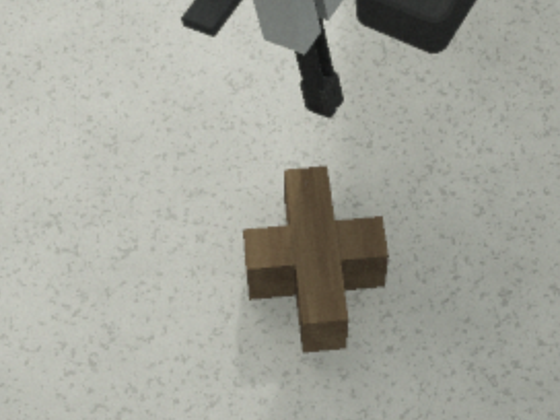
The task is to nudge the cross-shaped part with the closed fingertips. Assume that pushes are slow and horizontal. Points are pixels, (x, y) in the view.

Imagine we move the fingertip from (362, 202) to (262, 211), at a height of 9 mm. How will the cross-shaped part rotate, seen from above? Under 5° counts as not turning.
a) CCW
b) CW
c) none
a
